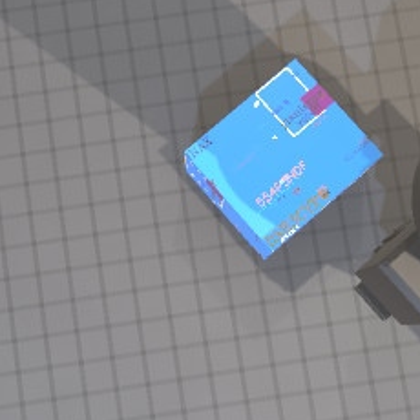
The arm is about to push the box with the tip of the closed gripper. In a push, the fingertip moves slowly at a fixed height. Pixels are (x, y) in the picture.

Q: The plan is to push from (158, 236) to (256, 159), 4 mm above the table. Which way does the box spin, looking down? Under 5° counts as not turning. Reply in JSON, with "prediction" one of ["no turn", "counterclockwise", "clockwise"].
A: {"prediction": "clockwise"}
